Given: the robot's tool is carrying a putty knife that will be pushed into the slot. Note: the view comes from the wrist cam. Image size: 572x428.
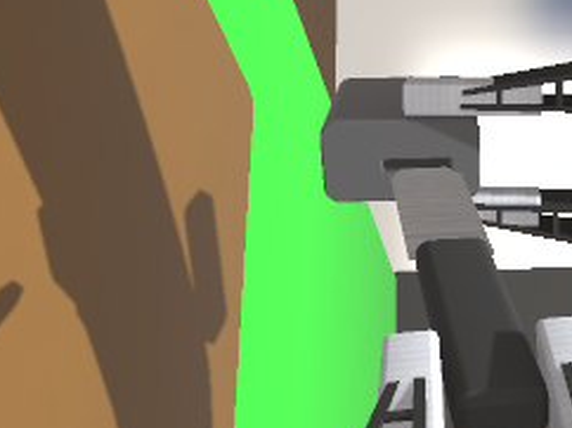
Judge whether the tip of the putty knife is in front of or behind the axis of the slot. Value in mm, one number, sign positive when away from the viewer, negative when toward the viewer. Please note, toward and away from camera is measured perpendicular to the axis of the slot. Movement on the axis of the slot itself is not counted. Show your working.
Leading end at [423, 169], slot at [417, 165]
Gap along the axis ≈ 30.0 mm
Pushed straight in, it lands at [423, 142]
Its miss has a component of 22.8 px toward the viewer
Scale that way ≈ 3.1 px/mm
Offset = 22.8 / 3.1 = 7.4 mm
Answer: -7.4

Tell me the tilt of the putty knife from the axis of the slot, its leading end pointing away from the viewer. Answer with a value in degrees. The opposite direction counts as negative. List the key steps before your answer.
If it were straight, the putty knife would be seen about 16° from end-on
It's seen about 20° from end-on
Its rear end leans 20 - 16 = 4° away from the viewer, so its leading end points toward the viewer
Answer: -4

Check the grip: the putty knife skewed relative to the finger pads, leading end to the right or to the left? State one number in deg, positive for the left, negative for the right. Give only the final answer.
5

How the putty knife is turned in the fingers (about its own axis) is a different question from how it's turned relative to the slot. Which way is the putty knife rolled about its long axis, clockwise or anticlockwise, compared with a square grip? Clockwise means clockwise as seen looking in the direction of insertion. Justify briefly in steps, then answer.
Across its leading end, its midline runs from [401, 170] to [446, 168]
Square in the fingers, that would run from [401, 172] to [446, 166]
So it's rolled about 5° clockwise
Answer: clockwise

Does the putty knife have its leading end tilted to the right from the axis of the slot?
no

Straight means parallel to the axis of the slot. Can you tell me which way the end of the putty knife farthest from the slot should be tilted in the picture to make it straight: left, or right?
Left
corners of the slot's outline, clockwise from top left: [382, 160], [451, 159], [451, 170], [383, 172]
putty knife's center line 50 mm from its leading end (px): [445, 237]
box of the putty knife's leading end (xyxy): [401, 167, 446, 171]
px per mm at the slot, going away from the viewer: 3.1
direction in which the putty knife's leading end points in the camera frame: [-0.16, -0.45, 0.88]
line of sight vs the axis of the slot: 16 deg
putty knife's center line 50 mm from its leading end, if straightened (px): [424, 228]
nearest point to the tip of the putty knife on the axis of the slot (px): [417, 194]
